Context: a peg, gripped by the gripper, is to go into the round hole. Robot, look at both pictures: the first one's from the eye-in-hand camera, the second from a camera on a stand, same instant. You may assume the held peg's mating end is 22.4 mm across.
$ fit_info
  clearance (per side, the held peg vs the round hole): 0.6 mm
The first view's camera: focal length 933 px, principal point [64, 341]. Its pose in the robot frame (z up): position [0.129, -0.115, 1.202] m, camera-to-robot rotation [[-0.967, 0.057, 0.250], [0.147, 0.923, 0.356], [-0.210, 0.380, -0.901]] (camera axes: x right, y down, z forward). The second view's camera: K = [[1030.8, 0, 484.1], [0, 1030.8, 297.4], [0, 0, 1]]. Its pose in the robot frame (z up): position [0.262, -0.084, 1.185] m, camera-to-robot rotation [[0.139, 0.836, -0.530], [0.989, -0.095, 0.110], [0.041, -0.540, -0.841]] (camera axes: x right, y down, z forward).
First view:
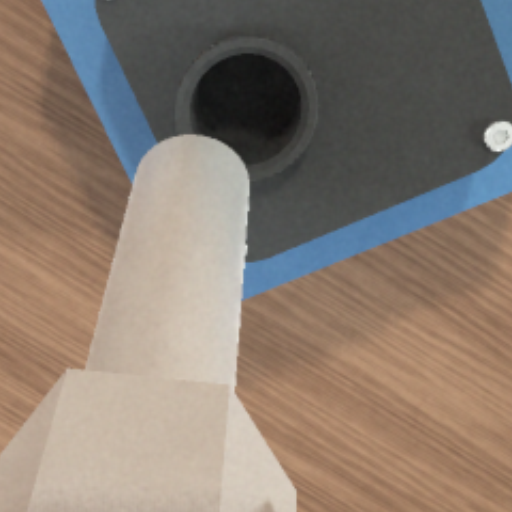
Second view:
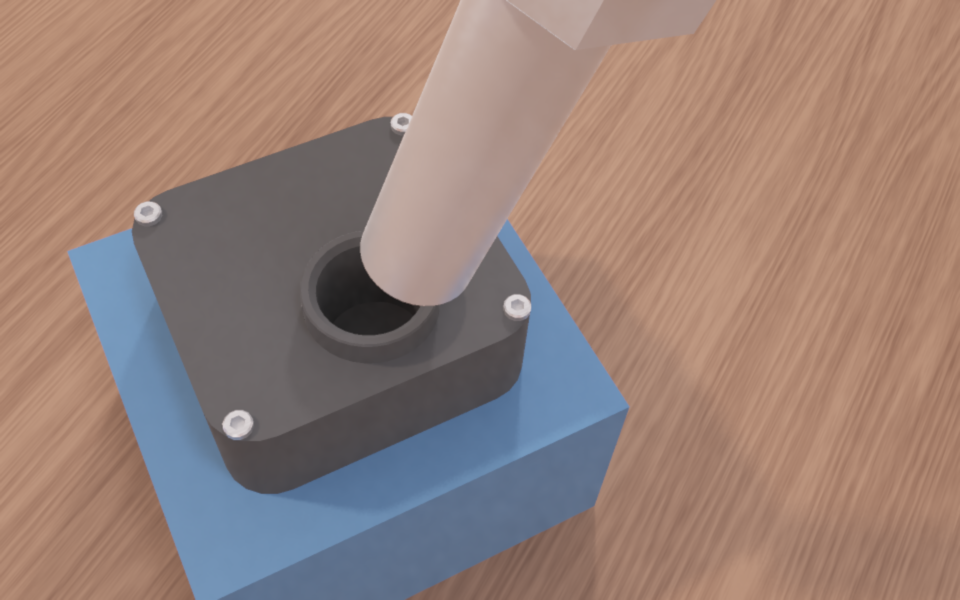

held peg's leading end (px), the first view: [191, 186]
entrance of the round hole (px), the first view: [244, 112]
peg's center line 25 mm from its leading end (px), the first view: [179, 259]
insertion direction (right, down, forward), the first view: [0.21, -0.38, 0.90]
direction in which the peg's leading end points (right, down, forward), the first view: [0.19, -0.63, 0.75]
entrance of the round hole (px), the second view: [369, 285]
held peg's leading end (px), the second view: [417, 256]
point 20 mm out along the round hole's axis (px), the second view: [364, 230]
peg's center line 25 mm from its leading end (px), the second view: [457, 176]
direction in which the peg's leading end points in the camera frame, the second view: [-0.33, 0.52, 0.79]
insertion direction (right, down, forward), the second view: [-0.04, 0.54, 0.84]
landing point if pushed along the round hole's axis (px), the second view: [418, 320]
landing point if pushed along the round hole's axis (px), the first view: [200, 161]

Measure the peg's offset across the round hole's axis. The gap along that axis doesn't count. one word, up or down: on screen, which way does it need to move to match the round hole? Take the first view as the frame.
up

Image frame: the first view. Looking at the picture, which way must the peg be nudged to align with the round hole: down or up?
Up

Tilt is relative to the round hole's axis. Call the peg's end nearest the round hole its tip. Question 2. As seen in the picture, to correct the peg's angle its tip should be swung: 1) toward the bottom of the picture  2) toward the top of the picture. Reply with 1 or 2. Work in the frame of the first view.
1

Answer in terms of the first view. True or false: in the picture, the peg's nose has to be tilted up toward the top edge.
False
